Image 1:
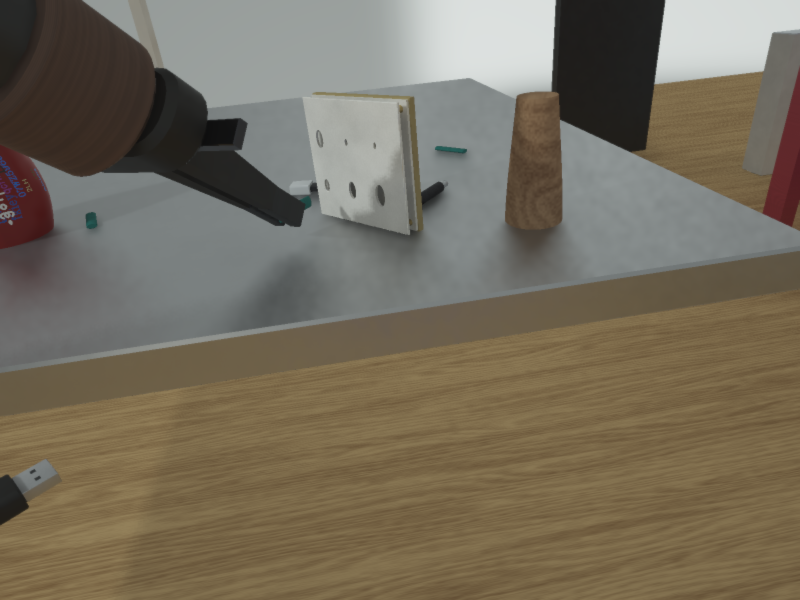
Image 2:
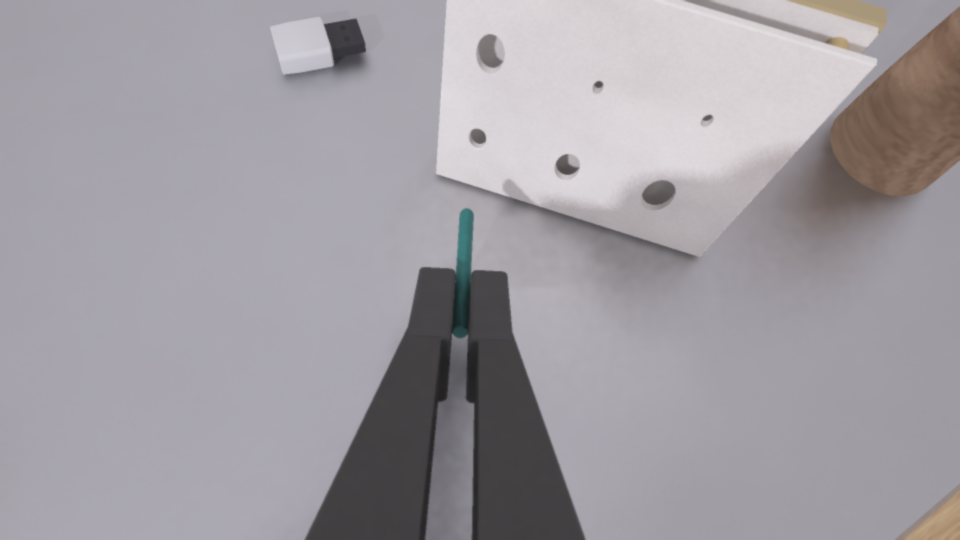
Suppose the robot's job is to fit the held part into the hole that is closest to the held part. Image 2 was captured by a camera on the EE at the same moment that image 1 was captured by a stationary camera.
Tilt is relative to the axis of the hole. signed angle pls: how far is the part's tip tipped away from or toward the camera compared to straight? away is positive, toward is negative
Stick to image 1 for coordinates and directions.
+15°
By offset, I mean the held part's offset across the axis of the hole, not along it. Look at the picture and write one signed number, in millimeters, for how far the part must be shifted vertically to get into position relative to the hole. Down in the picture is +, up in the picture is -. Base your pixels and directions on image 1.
-5.9 mm
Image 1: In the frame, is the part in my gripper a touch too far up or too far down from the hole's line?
down
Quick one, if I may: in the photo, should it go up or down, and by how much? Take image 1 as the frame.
Up, 5.9 mm
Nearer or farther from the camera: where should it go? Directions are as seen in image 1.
farther
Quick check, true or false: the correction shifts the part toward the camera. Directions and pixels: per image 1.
False
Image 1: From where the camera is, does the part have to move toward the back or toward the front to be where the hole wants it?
back
